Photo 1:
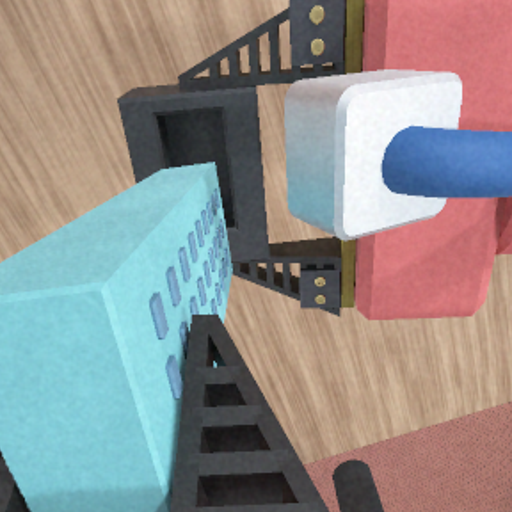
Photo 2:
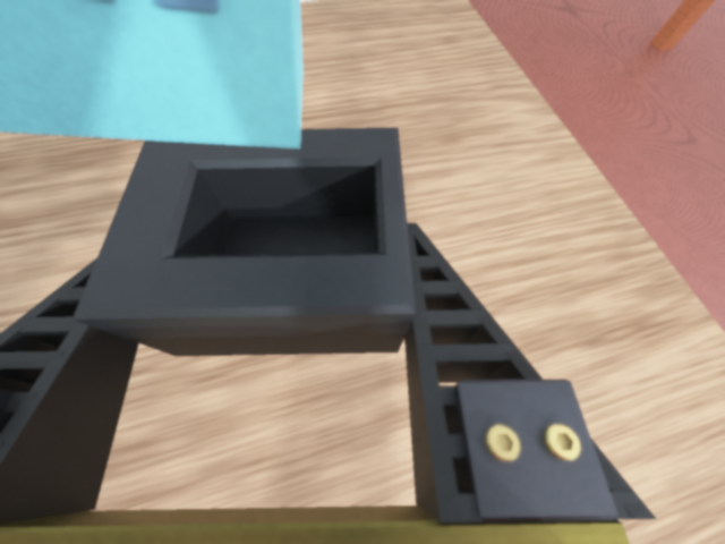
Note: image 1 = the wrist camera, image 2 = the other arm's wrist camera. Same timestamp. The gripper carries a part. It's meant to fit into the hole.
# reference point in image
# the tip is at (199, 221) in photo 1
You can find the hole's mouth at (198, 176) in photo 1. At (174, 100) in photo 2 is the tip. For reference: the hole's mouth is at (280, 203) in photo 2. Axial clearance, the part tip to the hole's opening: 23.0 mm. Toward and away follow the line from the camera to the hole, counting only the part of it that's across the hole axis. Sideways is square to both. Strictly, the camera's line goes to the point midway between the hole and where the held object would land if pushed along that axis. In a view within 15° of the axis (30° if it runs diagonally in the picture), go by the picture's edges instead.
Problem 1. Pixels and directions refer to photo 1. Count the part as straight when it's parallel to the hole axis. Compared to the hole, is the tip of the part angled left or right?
Right.

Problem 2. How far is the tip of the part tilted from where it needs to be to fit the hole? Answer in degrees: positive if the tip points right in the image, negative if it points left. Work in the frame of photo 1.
+4°

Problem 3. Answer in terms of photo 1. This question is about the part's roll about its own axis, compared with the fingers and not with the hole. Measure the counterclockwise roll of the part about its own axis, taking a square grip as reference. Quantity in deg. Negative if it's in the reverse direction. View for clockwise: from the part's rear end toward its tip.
5

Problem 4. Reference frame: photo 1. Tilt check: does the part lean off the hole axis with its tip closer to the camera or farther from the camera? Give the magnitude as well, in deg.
Farther, 7 degrees

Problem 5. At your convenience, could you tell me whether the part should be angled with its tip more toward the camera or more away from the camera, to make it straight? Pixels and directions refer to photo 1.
Toward

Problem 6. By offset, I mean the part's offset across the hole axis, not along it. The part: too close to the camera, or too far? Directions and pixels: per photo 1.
Too far

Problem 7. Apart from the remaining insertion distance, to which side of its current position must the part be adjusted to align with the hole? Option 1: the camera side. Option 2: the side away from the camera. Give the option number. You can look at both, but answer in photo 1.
1

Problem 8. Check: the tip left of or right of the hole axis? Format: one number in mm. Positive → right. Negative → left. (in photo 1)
4

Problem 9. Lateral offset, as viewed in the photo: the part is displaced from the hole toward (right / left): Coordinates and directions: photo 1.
Right

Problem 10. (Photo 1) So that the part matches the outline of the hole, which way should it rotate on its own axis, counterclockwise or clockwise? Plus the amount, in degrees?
Clockwise, 3 degrees

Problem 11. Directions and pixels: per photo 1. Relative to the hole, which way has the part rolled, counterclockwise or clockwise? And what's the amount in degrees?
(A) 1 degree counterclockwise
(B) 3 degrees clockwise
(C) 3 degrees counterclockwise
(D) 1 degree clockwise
C
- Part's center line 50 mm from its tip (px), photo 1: (177, 261)
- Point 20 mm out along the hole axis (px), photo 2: (246, 116)
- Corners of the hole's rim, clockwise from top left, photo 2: (195, 164), (375, 161), (379, 248), (169, 252)
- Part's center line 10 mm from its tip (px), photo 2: (137, 14)
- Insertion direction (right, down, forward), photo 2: [0.01, 0.44, 0.90]
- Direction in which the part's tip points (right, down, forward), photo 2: [-0.13, 0.46, 0.88]
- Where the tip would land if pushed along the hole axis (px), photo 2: (236, 205)
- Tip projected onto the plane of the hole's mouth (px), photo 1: (202, 201)

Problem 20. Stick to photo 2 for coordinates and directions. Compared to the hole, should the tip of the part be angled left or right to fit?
Right.

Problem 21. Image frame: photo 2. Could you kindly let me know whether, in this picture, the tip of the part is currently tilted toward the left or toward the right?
The tip is tilted toward the left.
